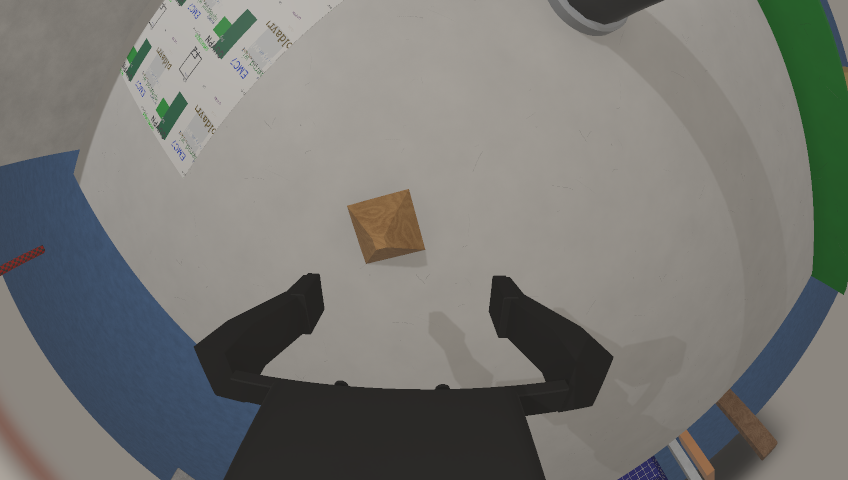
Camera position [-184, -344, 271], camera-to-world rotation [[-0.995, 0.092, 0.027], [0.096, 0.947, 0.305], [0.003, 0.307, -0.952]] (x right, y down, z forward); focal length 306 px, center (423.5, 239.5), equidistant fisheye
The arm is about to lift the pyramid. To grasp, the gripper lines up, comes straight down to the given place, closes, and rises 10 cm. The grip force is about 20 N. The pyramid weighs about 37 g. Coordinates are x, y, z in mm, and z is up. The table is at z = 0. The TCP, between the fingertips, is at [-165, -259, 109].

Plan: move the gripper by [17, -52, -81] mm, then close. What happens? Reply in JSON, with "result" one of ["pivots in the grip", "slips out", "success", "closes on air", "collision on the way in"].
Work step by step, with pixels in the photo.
Open fingertips: [321, 191] and [446, 190]
Their height above the table: 28 mm
Way in: clear.
Between the pads: nothing. They close 11 mm to the side of it.
Answer: {"result": "closes on air"}

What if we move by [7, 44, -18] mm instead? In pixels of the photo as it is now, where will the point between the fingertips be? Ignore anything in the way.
[404, 336]

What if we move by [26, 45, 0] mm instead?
[374, 355]

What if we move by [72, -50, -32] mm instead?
[295, 214]

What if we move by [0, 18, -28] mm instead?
[410, 298]
